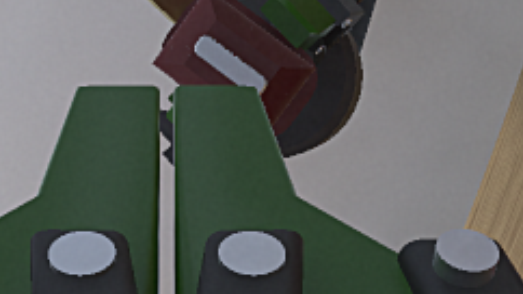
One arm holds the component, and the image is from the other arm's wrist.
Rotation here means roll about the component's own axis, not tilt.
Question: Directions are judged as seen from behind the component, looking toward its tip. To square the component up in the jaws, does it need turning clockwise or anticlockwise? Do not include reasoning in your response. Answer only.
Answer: anticlockwise
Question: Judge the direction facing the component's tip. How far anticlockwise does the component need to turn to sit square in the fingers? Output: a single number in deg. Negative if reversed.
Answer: -10
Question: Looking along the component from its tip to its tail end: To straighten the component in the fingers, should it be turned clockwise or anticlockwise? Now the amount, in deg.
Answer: clockwise, 10 degrees
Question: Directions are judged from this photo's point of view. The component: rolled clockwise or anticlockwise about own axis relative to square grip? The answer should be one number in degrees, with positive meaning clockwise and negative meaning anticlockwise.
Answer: -10
